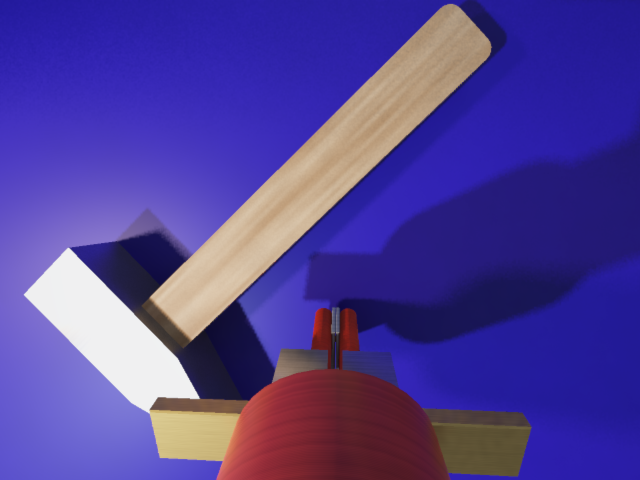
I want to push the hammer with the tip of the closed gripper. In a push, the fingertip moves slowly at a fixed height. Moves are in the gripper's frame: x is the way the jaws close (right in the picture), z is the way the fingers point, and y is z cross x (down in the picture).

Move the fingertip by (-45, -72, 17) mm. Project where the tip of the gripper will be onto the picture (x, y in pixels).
(244, 172)

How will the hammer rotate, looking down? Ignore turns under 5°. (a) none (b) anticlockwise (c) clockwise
b

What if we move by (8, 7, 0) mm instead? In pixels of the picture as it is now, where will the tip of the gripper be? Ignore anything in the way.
(352, 338)
